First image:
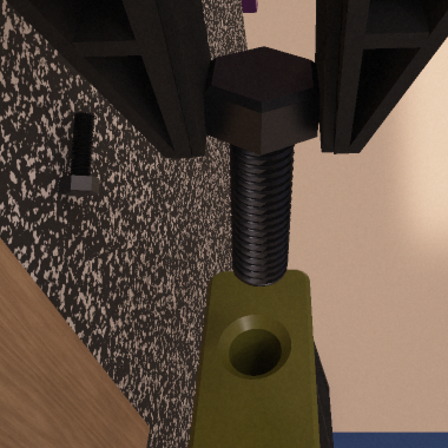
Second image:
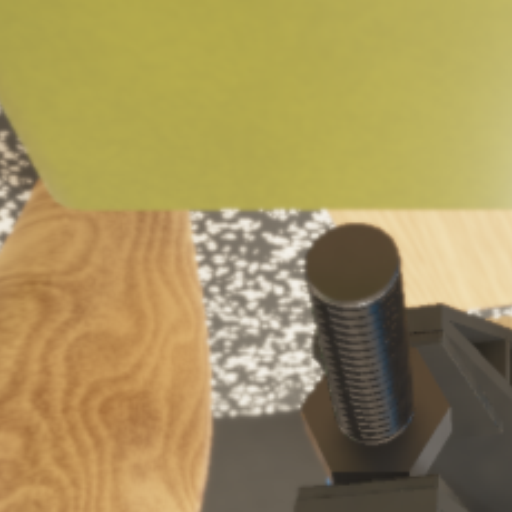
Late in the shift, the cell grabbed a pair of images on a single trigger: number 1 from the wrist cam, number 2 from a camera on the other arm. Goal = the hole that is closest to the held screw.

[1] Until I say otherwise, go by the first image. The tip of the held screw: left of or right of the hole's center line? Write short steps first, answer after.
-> Tip at (260, 266), hole at (254, 345)
Gap along the axis ≈ 23.8 mm
Pushed straight in, it lands at (266, 348)
Its miss has a component of 11.4 px right
Scale that way ≈ 5.04 px/mm
Offset = 11.4 / 5.04 = 2.3 mm
So: Right

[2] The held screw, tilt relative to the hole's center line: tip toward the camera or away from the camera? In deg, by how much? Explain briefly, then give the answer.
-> Tip at (260, 266)
30 mm back along its center line: (262, 125)
If it were straight, that would be at (249, 125)
The difference has a component of 0.9 px toward the camera
At about 3.83 px/mm, that's 0.9 / 3.83 = 0.2 mm
Its rear end leans asin(0.2 / 30) = 0° that way
So: 0°

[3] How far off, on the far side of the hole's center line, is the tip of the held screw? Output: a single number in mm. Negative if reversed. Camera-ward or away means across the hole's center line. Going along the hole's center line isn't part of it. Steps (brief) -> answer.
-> The first image: tip at (260, 266), hole at (254, 345)
The second image: tip at (351, 260), hole at (318, 94)
Let g be the gap along the axis, d the offset away from the first image's camera, and s the offset to the right in the first image
s ≈ 2.3 mm
In the first image it looks 12.8 mm out along the axis: 0.58 g + 0.82 d - 0.01 s = 12.8
In the second image it looks 16.8 mm out along the axis: 0.62 g - 0.26 d + 0.74 s = 16.8
Solving: g = 23.8 mm, d = -1.2 mm
So: -1.2
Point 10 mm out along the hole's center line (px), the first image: (251, 313)
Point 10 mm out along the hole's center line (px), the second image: (331, 162)
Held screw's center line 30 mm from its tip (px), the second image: (374, 401)
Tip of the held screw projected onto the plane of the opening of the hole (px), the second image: (325, 117)

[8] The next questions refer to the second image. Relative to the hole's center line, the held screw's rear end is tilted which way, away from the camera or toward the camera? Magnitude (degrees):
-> Toward, 3°

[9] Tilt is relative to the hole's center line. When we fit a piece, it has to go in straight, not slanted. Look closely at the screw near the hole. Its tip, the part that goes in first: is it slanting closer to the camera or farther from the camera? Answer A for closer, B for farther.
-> B
